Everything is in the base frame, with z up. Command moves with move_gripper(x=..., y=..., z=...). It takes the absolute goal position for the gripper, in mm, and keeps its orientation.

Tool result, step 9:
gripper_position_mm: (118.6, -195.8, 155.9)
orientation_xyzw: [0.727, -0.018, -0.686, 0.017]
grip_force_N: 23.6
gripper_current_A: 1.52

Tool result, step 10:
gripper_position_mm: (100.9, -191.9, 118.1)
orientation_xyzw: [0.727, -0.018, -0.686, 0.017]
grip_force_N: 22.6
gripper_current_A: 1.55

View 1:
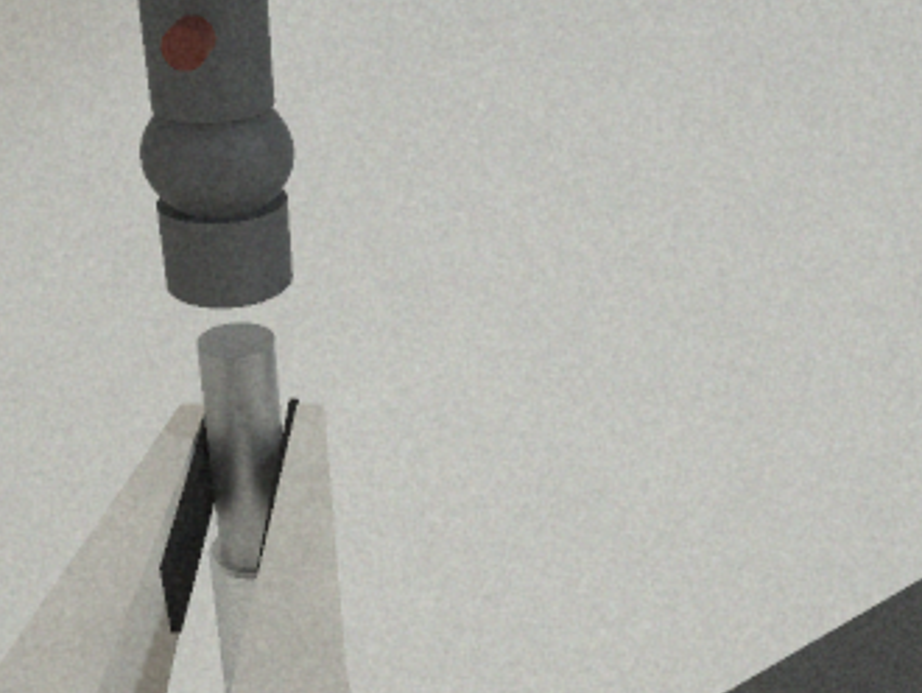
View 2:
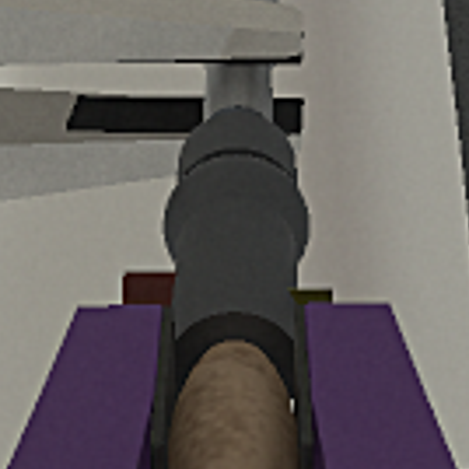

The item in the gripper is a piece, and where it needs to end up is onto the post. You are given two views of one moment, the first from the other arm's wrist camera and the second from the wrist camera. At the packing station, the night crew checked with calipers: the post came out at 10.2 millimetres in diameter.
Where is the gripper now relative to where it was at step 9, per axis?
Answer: (-17.7, 3.9, -37.8)
